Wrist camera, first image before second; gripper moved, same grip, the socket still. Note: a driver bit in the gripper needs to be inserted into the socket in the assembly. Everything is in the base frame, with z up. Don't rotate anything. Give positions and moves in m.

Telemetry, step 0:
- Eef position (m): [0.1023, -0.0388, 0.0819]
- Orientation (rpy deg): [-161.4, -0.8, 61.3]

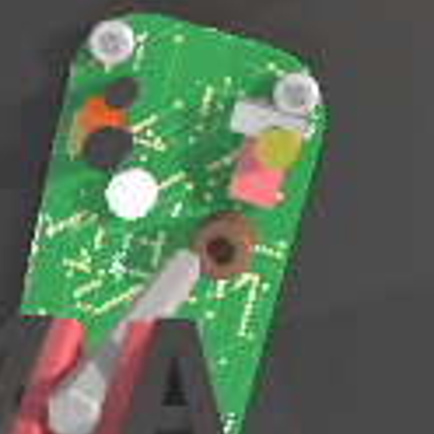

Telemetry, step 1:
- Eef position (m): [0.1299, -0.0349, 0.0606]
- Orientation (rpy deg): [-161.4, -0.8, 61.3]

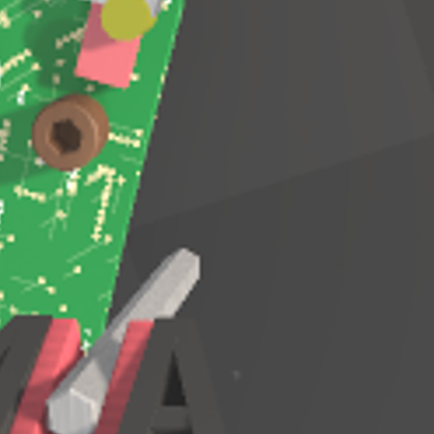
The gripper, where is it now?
[0.1299, -0.0349, 0.0606]
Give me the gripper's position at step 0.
[0.1023, -0.0388, 0.0819]
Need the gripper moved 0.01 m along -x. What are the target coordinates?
[0.1199, -0.0349, 0.0606]
